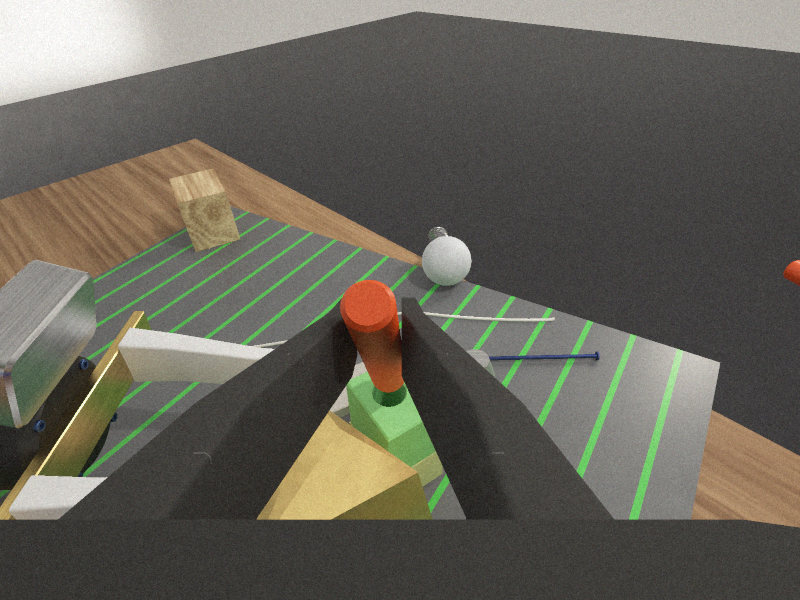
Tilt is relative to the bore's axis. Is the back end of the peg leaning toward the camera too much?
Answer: Yes
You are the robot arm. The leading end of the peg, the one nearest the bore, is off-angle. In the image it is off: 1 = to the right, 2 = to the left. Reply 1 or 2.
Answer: 1
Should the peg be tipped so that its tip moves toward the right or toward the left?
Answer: Its tip should move toward the left.
